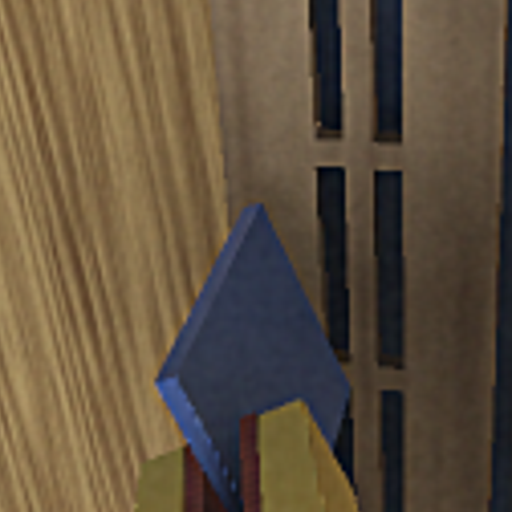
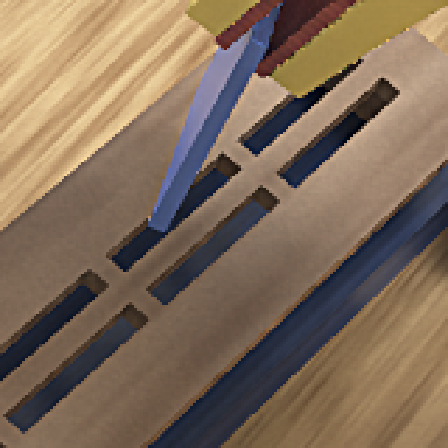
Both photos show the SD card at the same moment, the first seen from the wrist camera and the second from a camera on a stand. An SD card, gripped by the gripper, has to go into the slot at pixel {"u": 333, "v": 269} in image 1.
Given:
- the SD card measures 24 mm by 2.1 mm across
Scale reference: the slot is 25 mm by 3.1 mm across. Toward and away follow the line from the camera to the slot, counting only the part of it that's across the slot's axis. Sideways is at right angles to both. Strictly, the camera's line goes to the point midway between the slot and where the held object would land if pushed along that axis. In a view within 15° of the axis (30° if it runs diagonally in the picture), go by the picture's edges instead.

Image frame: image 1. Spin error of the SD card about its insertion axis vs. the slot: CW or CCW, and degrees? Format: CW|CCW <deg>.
CCW 21
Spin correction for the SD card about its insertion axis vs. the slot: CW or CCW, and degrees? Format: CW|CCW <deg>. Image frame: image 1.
CW 21
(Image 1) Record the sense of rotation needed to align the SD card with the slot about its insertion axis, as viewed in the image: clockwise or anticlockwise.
clockwise
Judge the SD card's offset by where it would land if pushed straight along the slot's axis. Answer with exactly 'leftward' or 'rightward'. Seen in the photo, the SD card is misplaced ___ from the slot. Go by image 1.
leftward
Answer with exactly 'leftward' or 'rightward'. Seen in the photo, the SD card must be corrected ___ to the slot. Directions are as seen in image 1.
rightward
